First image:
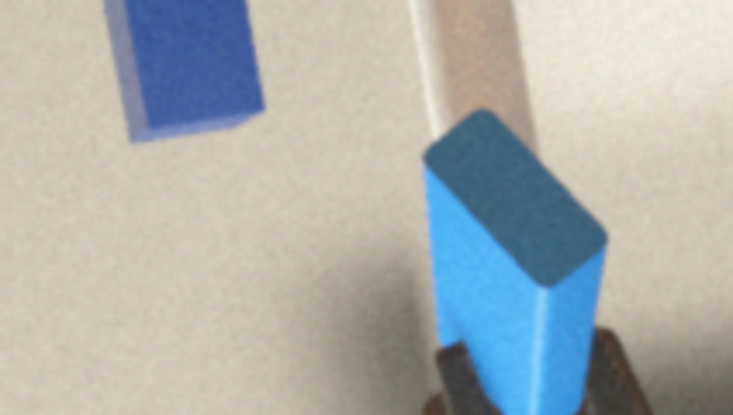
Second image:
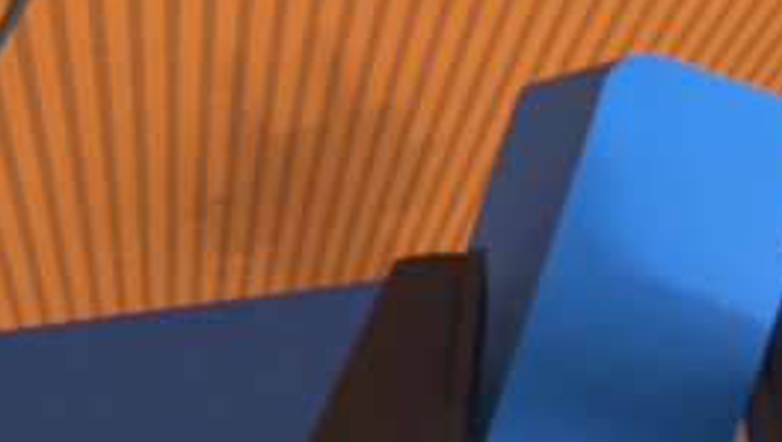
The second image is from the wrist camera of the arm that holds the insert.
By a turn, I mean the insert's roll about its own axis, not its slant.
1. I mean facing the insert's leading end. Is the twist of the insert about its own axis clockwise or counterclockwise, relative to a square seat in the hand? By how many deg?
20° counterclockwise
